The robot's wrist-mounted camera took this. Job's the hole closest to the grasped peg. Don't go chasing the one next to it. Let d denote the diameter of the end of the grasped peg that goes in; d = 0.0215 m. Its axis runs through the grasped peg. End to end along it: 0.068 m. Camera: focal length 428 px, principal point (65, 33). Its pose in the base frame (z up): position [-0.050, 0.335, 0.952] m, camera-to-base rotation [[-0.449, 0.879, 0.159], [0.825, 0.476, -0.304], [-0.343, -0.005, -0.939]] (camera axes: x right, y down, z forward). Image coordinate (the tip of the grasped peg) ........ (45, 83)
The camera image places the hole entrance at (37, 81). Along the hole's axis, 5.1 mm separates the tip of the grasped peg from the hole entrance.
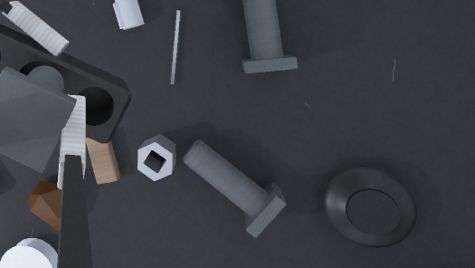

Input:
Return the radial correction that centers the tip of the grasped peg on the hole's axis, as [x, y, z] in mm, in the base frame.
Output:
[2.2, -4.2, 1.6]

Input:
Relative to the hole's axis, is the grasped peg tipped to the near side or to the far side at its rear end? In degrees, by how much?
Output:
near side, 1.5 degrees

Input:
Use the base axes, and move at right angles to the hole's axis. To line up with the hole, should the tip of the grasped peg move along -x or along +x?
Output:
+x

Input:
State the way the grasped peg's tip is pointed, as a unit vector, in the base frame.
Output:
[0.01, -0.28, -0.96]

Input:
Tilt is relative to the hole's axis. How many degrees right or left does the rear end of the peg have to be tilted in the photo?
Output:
4.1° right.

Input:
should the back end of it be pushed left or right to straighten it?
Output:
right

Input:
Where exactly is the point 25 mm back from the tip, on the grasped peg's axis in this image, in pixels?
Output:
(38, 95)

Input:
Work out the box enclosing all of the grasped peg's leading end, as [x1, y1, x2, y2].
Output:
[30, 68, 60, 98]

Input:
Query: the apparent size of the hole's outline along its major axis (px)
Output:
41 px

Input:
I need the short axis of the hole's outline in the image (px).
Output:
39 px

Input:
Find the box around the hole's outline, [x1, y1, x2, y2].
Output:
[17, 61, 57, 100]

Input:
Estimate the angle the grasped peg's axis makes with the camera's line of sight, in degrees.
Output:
15.5 degrees

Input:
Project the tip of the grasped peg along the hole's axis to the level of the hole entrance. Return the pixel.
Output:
(46, 81)

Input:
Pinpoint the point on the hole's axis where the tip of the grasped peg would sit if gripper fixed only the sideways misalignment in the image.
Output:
(36, 83)

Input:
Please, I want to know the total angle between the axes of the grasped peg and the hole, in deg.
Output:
4.4 degrees
